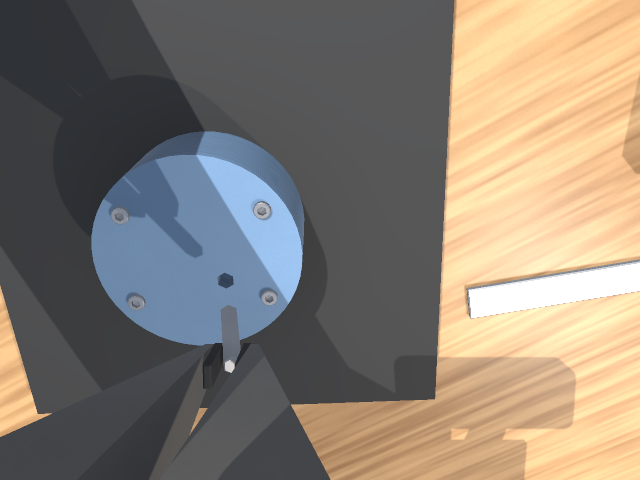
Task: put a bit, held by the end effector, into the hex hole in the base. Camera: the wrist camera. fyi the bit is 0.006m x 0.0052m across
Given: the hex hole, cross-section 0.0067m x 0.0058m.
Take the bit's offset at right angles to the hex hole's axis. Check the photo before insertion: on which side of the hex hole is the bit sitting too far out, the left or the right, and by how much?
The right, 4.2 mm
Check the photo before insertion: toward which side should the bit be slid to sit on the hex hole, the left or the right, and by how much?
The left, 4.2 mm
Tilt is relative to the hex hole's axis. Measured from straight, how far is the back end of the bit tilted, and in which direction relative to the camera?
4.3°, toward the camera
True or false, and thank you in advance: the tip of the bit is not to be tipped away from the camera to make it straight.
True
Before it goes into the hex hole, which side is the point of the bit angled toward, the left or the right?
It's angled toward the left.
